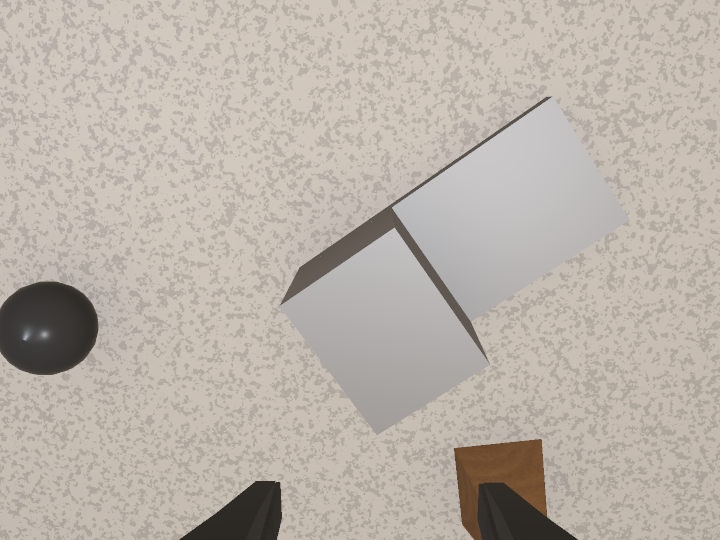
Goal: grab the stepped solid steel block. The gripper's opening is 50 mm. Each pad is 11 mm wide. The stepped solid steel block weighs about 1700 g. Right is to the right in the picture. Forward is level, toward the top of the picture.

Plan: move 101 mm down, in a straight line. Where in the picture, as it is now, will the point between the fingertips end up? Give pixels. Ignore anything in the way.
(378, 356)

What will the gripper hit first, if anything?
The stepped solid steel block
